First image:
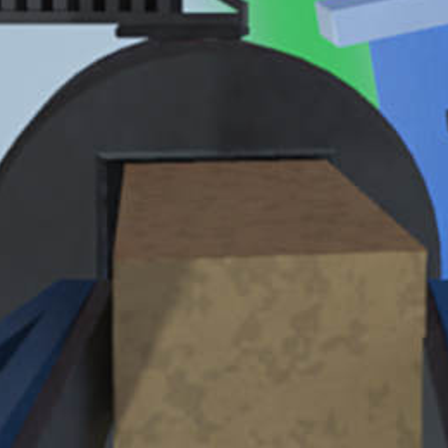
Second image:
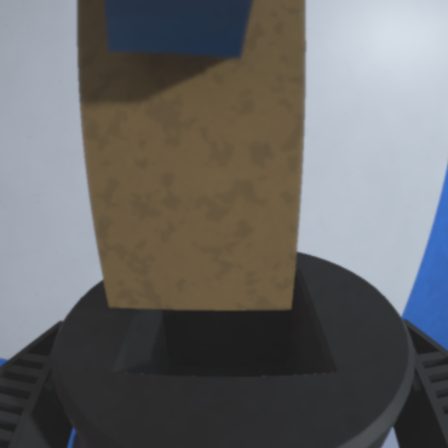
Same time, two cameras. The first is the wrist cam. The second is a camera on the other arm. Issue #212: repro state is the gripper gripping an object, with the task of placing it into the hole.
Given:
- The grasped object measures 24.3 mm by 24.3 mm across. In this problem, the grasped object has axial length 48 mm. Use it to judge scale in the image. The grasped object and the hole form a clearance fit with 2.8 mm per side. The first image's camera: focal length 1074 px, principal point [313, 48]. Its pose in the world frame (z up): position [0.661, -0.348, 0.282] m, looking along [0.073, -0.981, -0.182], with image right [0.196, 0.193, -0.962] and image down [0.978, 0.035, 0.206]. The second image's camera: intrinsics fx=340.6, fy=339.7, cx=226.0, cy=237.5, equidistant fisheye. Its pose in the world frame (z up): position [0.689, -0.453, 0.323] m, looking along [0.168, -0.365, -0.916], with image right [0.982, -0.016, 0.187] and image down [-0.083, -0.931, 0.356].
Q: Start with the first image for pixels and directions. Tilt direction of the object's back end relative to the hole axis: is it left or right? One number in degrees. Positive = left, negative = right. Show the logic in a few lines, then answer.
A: Tip at [227, 261]
30 mm back along its center line: [251, 338]
If it were straight, that would be at [257, 336]
The difference has a component of 6.3 px left
At about 10.6 px/mm, that's 6.3 / 10.6 = 0.6 mm
Its back end leans asin(0.6 / 30) = 1° that way, so its tip points right
Answer: 1

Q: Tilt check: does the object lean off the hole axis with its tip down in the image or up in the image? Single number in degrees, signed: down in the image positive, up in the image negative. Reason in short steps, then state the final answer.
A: Tip at [227, 261]
30 mm back along its center line: [251, 338]
If it were straight, that would be at [257, 336]
The difference has a component of 1.4 px down in the image
At about 10.53 px/mm, that's 1.4 / 10.53 = 0.1 mm
Its back end leans asin(0.1 / 30) = 0° that way
Answer: 0

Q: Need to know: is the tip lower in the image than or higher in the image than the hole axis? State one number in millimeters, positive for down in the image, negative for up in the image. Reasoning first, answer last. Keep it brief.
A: Tip at [227, 261], hole at [220, 271]
Gap along the axis ≈ 8.7 mm
Pushed straight in, it lands at [221, 245]
Its miss has a component of 25.3 px up in the image
Scale that way ≈ 7.66 px/mm
Offset = 25.3 / 7.66 = 3.3 mm
Answer: -3.3

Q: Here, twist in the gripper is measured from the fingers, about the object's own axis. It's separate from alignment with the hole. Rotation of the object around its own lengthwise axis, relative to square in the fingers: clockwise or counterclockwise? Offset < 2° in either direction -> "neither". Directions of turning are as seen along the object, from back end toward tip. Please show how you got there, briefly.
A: Across its tip, its midline runs from [126, 265] to [325, 258]
Square in the fingers, that would run from [126, 265] to [325, 258]
So it's rolled about 0°
Answer: neither
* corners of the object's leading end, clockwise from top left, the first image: [125, 164], [326, 160], [325, 355], [126, 365]
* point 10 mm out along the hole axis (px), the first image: [227, 291]
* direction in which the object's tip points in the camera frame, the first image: [-0.15, -0.04, 0.99]
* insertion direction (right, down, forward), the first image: [-0.17, -0.04, 0.98]
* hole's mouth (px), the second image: [225, 311]
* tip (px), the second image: [204, 266]
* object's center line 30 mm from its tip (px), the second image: [198, 70]
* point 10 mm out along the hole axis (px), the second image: [224, 259]
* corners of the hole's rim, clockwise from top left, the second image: [157, 270], [296, 270], [330, 368], [118, 368]
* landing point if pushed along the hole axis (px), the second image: [206, 311]
